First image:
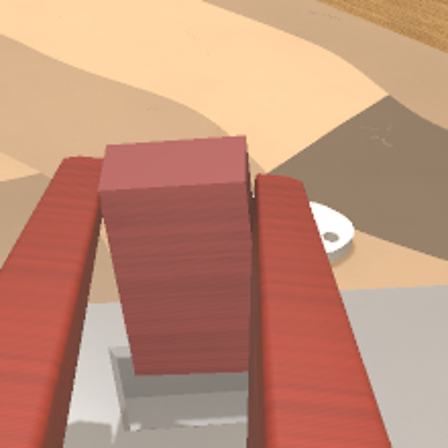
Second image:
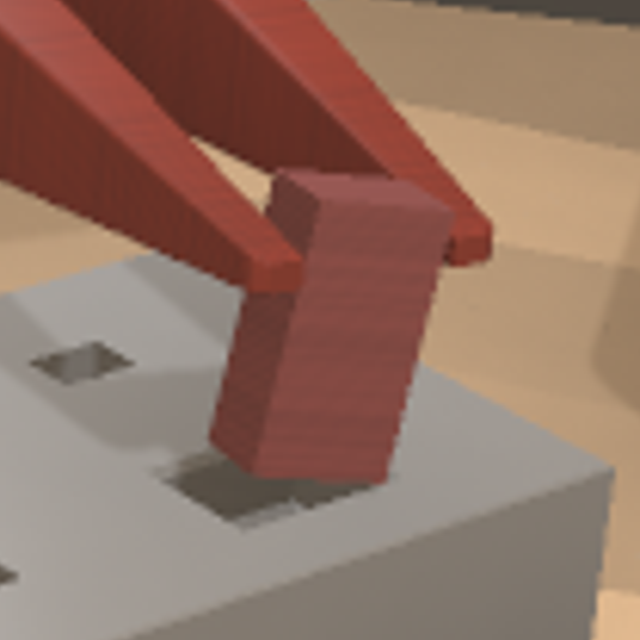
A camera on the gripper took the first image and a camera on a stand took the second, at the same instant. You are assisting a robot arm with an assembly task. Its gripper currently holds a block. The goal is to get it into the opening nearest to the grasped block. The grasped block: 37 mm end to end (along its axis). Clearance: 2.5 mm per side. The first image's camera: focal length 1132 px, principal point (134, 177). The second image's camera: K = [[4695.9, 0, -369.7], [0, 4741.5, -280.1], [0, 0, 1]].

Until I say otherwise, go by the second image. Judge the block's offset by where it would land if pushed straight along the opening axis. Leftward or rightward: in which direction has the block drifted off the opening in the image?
Rightward
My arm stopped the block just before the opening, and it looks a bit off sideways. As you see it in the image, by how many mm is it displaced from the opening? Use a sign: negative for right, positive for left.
-2.8 mm
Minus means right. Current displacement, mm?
-2.8 mm
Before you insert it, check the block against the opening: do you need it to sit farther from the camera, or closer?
Farther
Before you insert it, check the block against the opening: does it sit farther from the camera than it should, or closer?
Closer
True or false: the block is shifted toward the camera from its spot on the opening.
True
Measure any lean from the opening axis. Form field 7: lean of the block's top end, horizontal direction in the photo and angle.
Right, 8°
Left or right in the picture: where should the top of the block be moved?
Left
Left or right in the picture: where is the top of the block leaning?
Right
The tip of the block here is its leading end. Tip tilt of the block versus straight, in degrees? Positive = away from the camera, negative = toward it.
-9°
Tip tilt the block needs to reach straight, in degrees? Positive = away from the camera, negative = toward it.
+9°
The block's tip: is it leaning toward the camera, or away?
toward
